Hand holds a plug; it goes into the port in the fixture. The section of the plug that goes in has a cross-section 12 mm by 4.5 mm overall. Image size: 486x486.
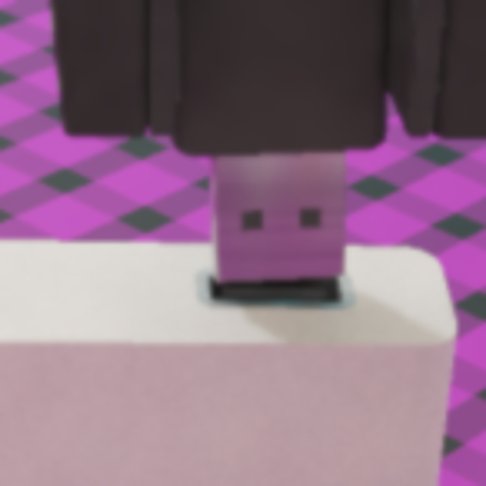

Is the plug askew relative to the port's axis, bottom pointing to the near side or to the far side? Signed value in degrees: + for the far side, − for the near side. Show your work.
Bottom at [278, 271]
20 mm back along its center line: [276, 48]
If it were straight, that would be at [290, 61]
The difference has a component of 14.8 px to the far side
At about 4.84 px/mm, that's 14.8 / 4.84 = 3.1 mm
Its rear end leans asin(3.1 / 20) = 9° that way, so its bottom points to the near side
=> -9

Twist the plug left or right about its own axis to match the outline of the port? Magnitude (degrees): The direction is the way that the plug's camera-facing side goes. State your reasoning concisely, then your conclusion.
Across its bottom, its midline runs from [213, 275] to [342, 268]
Matched to the port, that would run from [213, 274] to [342, 270]
So it's rolled about 3° right
=> 3 deg left

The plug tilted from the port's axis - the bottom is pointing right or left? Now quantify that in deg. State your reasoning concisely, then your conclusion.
Bottom at [278, 271]
20 mm back along its center line: [276, 48]
If it were straight, that would be at [290, 61]
The difference has a component of 15.1 px left
At about 11.59 px/mm, that's 15.1 / 11.59 = 1.3 mm
Its rear end leans asin(1.3 / 20) = 4° that way, so its bottom points right
=> 4 deg right

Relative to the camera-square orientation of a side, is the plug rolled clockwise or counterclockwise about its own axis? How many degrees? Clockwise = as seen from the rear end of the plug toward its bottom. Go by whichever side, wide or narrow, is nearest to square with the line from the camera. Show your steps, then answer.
Across its bottom, its midline runs from [213, 275] to [342, 268]
Square to the camera, that would run from [213, 272] to [343, 271]
So it's rolled about 7° counterclockwise
=> 7 deg counterclockwise
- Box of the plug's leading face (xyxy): [211, 260, 346, 283]
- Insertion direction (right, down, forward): [-0.07, 0.73, 0.68]
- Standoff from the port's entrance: 1.7 mm
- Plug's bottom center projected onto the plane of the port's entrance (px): [277, 288]
